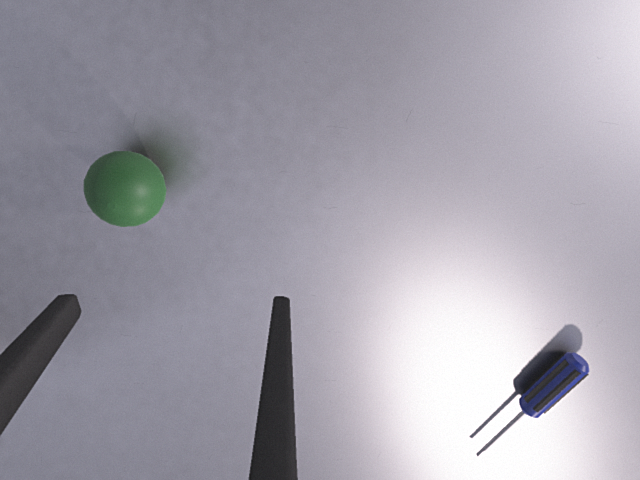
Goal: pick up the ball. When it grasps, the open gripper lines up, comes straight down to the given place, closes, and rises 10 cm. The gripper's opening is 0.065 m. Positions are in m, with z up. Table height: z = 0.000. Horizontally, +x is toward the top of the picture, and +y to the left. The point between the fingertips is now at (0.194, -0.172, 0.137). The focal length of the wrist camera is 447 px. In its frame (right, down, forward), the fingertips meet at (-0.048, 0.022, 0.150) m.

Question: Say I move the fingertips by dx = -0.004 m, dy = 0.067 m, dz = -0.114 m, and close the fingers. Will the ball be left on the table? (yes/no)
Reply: no
